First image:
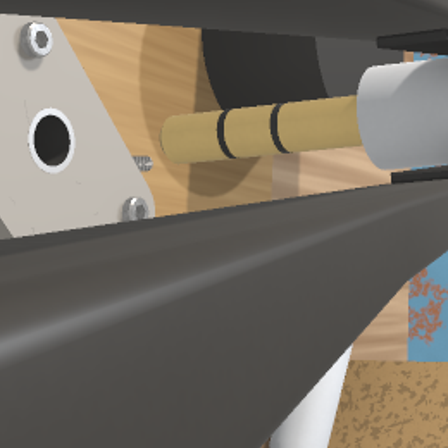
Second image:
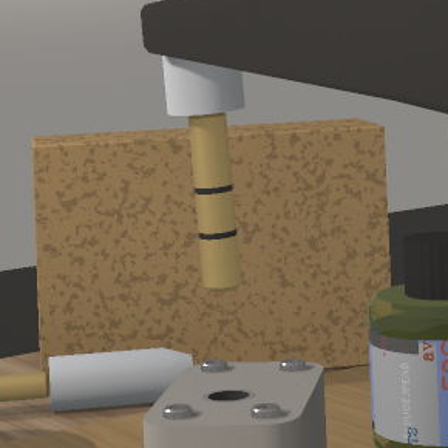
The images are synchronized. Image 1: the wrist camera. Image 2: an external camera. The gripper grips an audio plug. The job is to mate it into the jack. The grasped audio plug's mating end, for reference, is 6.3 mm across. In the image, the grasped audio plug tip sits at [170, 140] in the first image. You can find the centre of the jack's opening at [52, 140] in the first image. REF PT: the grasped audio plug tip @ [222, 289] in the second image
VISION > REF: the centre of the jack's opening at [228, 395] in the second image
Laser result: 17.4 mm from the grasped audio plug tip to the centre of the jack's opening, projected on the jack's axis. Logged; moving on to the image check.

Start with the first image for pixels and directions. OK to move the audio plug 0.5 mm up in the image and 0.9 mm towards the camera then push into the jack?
Not yet. Swing the audio plug's back end 4° down in the image, pivoting on its leading end. Then make that move, and push it straight in.
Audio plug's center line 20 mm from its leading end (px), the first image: [307, 126]
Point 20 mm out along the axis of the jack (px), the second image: [223, 274]
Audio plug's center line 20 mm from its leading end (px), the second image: [212, 170]
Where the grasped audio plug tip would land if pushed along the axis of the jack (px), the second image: [227, 394]
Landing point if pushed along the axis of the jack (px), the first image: [57, 144]

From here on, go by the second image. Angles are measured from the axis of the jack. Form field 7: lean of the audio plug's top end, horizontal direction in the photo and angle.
Left, 3°

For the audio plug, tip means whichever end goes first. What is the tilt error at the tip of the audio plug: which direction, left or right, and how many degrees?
Right, 3°

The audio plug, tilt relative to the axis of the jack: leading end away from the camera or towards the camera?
Away

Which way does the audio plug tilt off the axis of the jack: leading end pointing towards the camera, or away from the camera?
Away
